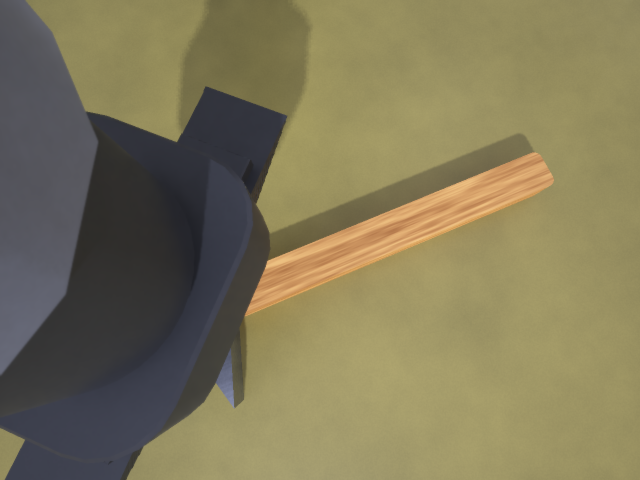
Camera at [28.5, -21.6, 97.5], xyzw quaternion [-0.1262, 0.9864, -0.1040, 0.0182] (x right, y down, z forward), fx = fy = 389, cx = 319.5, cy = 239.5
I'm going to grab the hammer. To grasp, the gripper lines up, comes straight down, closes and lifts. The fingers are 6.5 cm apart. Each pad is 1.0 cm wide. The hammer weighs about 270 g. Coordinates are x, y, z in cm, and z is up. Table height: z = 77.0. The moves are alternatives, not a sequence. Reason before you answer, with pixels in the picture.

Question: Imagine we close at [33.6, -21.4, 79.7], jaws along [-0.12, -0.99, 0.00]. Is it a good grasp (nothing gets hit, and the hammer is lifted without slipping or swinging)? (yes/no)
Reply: Open fingertips: [183, 368] and [244, 234]
Their height above the table: 2.7 cm
Way in: clear.
Between the pads: nothing. They close 0.5 cm short of it.
Answer: no

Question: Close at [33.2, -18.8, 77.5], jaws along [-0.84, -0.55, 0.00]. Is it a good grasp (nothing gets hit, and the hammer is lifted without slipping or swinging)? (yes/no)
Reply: Open fingertips: [154, 375] and [281, 332]
Their height above the table: 0.5 cm
Way in: clear.
The fingers overlap it by 1.6 cm from their tips.
Width at the pads: 1.7 cm
Once gripped, the pads press on it about 15° from head-on.
Weight: about 270 g
Center of mass: [227, 294], 2.8 cm horizontally from the middle of where it's gripped
The pads can hold that.
Answer: yes
